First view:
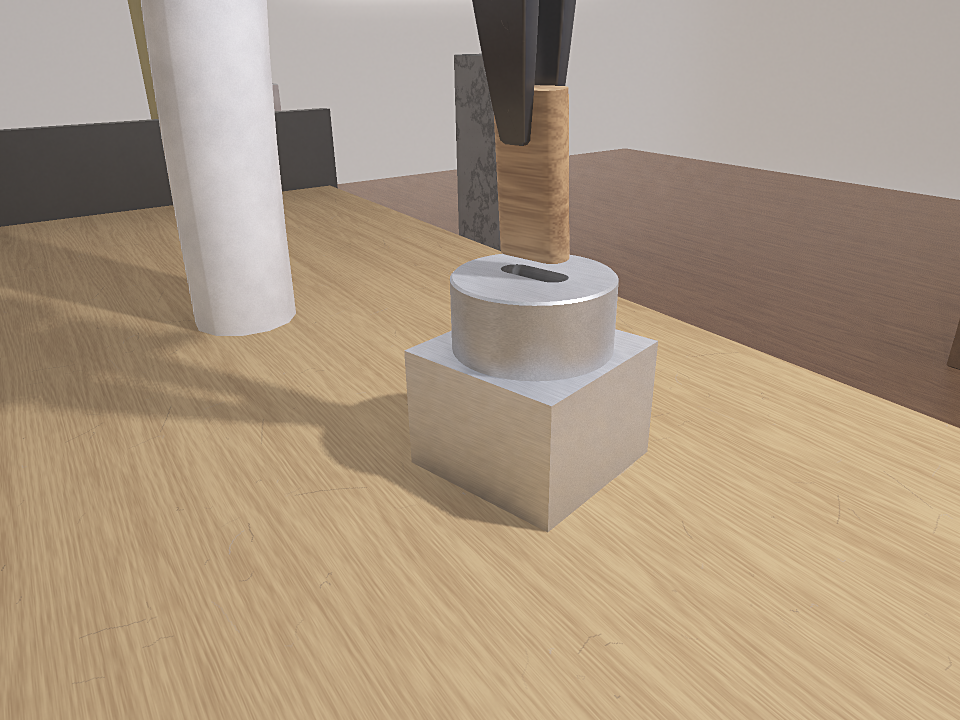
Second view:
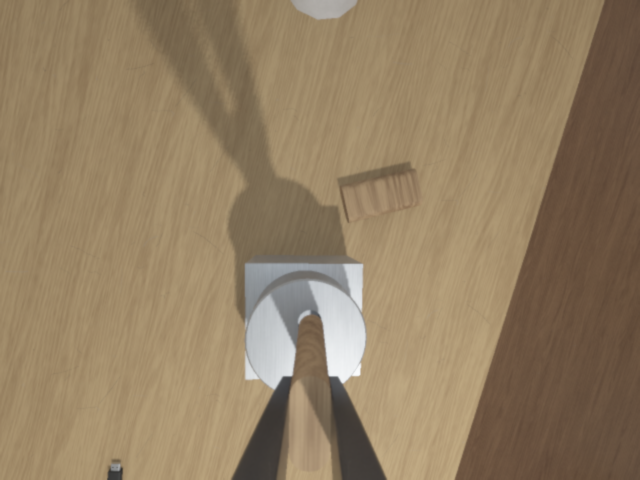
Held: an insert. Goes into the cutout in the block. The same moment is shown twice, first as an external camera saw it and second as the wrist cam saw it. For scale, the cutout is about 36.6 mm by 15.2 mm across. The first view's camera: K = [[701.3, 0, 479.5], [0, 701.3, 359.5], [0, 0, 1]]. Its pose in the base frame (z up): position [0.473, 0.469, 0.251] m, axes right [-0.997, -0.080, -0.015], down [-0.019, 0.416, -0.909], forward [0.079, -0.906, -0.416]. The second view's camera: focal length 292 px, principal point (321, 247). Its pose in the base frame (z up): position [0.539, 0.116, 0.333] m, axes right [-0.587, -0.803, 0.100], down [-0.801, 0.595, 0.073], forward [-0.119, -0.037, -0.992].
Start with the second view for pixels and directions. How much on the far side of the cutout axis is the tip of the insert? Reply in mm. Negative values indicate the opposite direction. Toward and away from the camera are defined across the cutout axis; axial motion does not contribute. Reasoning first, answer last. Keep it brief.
The second view: tip at (310, 343), cutout at (309, 338)
The first view: tip at (534, 254), cutout at (534, 273)
Let g be the gap along the axis, d the offset away from the second view's camera, and s the offset to the right in the second view
s ≈ 0.1 mm
In the second view it looks 3.3 mm out along the axis: 0.37 g + 0.93 d = 3.3
In the first view it looks 8.7 mm out along the axis: 0.95 g - 0.14 d + 0.27 s = 8.7
Solving: g = 9.1 mm, d = -0.1 mm
Answer: -0.1
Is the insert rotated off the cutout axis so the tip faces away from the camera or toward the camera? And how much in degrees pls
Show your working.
Tip at (310, 343)
50 mm back along its center line: (310, 388)
If it were straight, that would be at (318, 388)
The difference has a component of 1.3 px toward the camera
At about 2.16 px/mm, that's 1.3 / 2.16 = 0.6 mm
Its rear end leans asin(0.6 / 50) = 1° that way, so its tip points away from the camera
Answer: 1° away
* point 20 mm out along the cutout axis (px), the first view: (534, 231)
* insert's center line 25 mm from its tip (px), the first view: (532, 201)
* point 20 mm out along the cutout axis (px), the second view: (312, 351)
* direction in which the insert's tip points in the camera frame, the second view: [-0.03, -0.07, 1.00]
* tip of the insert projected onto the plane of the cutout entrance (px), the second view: (310, 337)
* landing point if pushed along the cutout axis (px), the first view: (533, 272)
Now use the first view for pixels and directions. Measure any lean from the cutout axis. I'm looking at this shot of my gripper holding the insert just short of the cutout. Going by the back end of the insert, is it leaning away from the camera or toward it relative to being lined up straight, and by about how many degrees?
Toward the camera, 3°
